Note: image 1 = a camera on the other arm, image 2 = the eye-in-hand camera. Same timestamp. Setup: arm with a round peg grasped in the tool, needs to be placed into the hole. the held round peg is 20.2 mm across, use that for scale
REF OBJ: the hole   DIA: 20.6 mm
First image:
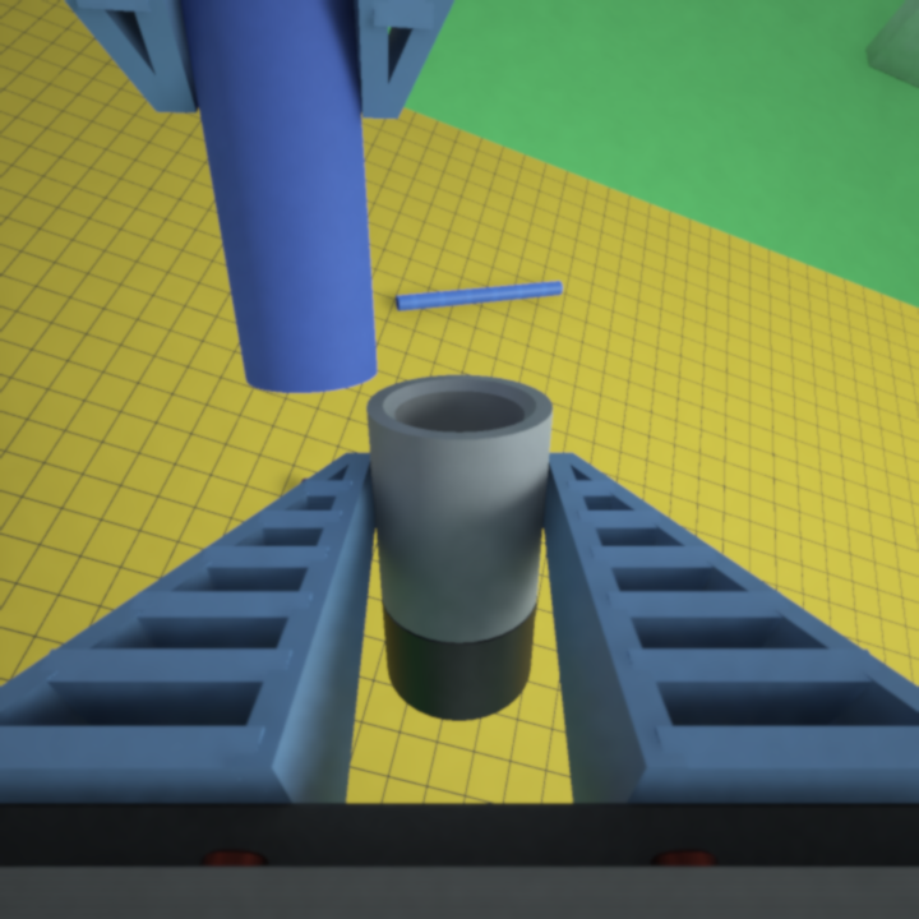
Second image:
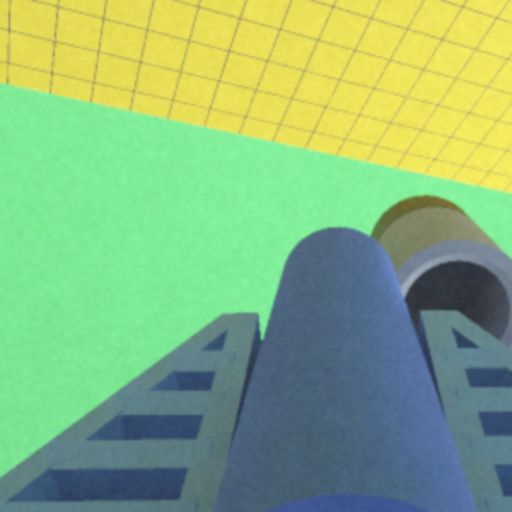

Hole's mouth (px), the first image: (459, 402)
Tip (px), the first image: (313, 373)
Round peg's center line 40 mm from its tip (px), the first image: (277, 66)
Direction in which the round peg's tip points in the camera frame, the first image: [0.00, 0.90, 0.43]
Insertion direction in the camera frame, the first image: [0.00, 0.90, 0.44]
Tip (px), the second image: (338, 282)
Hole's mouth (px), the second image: (457, 316)
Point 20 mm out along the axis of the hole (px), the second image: (477, 355)
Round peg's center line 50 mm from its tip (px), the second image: (340, 395)
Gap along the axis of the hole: 4 mm
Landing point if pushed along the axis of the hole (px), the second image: (338, 277)
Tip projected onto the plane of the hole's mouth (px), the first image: (316, 395)

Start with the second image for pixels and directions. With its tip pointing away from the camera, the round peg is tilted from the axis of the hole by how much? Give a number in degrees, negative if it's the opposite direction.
+1

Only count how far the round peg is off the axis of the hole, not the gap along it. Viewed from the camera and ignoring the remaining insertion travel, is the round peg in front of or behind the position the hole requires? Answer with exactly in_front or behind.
in_front

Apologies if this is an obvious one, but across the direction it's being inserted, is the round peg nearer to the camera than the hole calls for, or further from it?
nearer

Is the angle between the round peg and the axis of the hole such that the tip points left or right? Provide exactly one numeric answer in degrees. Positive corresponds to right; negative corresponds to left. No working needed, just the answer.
-1

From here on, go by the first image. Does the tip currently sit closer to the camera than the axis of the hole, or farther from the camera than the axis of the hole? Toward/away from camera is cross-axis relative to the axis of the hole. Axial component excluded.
Farther

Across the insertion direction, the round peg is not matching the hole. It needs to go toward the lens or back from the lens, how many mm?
Toward the lens, 6 mm.
